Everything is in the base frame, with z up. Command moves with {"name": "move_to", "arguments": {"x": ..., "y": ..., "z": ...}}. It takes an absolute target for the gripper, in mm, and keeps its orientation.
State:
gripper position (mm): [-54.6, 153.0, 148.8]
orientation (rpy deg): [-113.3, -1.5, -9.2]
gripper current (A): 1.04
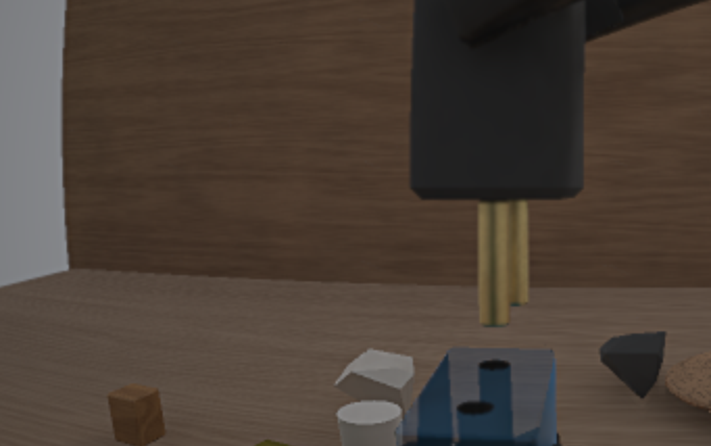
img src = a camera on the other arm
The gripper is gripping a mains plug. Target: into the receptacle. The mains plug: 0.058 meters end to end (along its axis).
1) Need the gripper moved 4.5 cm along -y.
{"name": "move_to", "arguments": {"x": -54.6, "y": 108.0, "z": 148.8}}
